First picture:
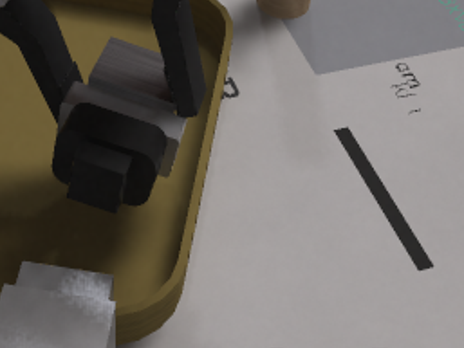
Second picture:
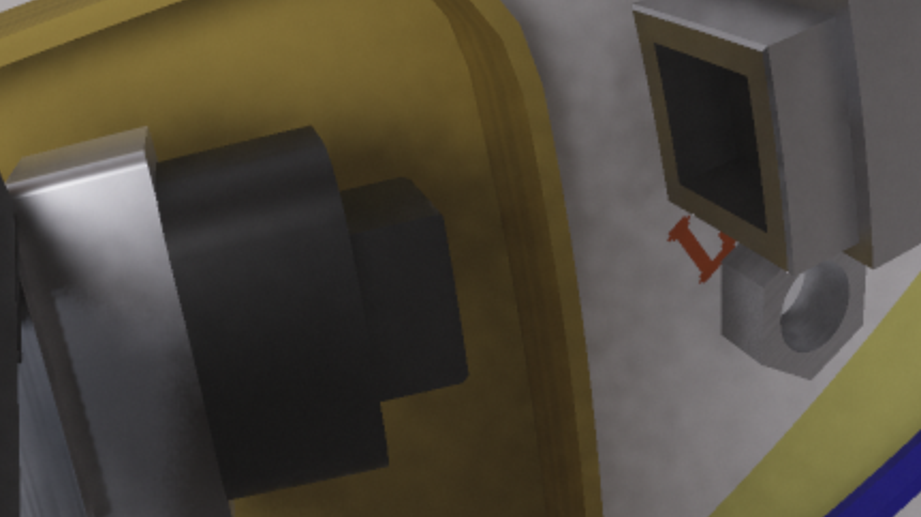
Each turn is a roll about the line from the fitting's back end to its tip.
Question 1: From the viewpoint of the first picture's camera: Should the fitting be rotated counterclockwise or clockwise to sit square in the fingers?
Counterclockwise
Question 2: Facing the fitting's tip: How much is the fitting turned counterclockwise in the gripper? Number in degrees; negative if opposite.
-29.9
